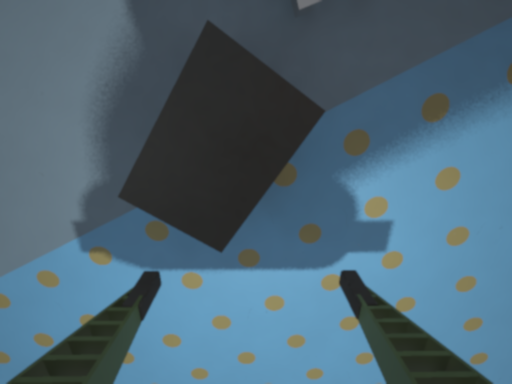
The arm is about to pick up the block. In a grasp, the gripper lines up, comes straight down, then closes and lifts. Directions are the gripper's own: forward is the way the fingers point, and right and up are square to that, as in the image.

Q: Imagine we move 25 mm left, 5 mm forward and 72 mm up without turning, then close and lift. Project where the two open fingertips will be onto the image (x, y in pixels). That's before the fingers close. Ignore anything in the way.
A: (91, 146) and (304, 148)

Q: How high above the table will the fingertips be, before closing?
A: 19 mm

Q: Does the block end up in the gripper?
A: Yes.

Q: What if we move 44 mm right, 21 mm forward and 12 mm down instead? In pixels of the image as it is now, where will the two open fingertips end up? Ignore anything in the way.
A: (241, 269) and (390, 268)
